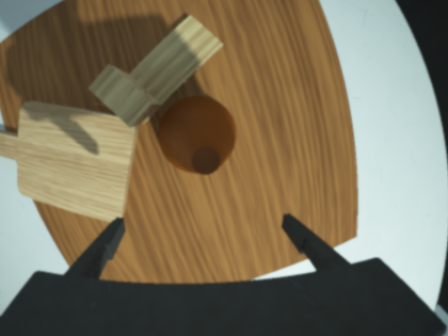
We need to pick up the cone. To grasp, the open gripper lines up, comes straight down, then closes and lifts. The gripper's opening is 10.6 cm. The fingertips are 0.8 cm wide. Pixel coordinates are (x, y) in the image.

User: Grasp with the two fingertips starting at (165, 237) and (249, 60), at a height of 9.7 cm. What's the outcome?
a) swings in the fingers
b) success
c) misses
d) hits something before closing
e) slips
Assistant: b
